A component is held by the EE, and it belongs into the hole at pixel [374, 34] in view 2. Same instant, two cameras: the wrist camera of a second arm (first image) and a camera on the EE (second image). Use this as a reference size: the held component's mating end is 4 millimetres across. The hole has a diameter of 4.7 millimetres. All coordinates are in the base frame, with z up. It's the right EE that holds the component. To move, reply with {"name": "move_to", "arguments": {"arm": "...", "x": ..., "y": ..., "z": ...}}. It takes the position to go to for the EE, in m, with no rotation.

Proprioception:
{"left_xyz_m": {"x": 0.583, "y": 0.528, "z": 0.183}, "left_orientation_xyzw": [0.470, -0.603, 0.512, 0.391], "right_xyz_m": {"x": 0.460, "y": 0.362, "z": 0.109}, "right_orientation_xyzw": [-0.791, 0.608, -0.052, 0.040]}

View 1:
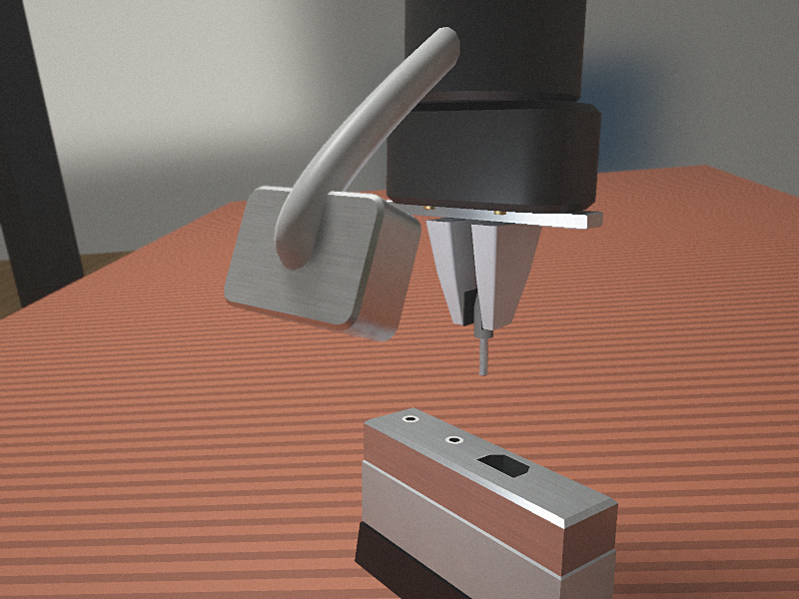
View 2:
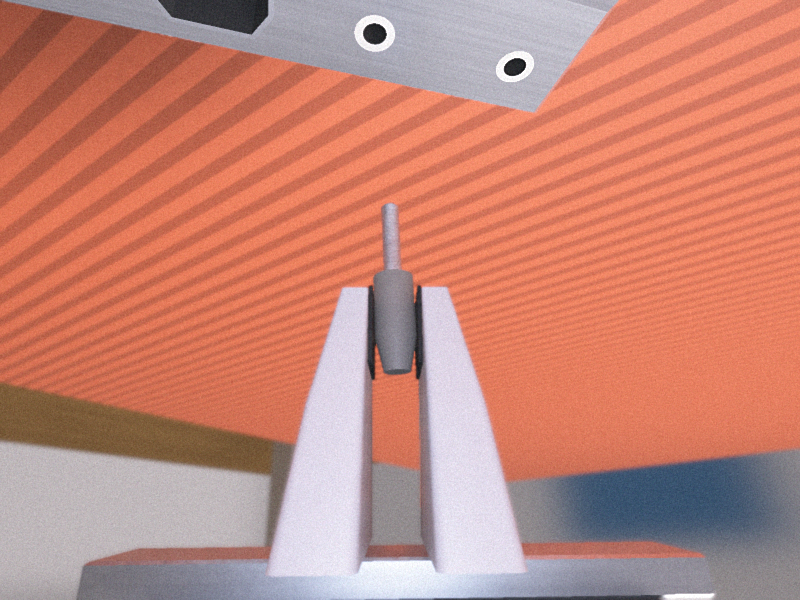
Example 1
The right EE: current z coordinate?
0.109
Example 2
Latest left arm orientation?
[0.470, -0.603, 0.512, 0.391]
